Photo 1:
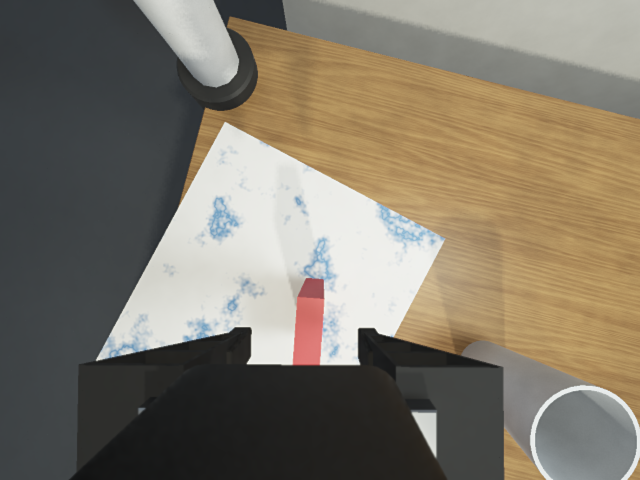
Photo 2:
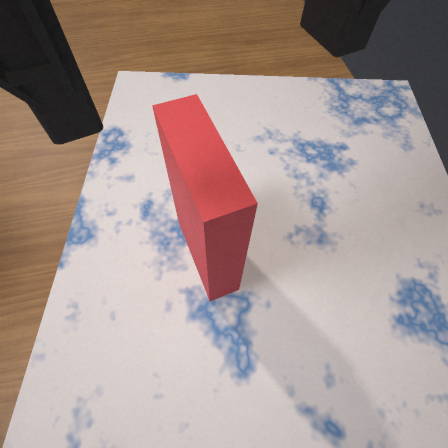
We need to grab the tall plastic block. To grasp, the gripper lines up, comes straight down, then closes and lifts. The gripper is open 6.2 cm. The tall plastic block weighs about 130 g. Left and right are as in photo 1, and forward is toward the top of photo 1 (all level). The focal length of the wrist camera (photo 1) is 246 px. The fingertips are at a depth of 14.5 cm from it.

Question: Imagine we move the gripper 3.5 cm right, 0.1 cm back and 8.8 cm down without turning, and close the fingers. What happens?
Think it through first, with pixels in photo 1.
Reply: Open fingertips: [314, 306] and [380, 306]
Their height above the table: 6.3 cm
Way in: a finger hits the tall plastic block at [311, 332].
Answer: A finger hits the tall plastic block on the way in.

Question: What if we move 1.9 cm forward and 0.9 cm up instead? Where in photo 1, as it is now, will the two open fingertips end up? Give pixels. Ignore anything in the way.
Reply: [247, 314] and [359, 315]

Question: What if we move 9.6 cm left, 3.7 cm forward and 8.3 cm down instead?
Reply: [174, 266] and [240, 266]

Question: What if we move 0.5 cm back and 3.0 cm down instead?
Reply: [264, 331] and [351, 332]

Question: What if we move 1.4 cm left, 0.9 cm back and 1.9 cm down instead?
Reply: [238, 344] and [331, 345]

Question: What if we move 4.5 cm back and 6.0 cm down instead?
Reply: [272, 367] and [346, 367]

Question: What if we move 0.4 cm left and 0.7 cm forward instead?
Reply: [244, 331] and [349, 331]

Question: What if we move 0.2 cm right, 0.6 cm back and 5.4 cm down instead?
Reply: [273, 323] and [350, 323]

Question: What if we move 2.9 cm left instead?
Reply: [202, 342] and [308, 342]
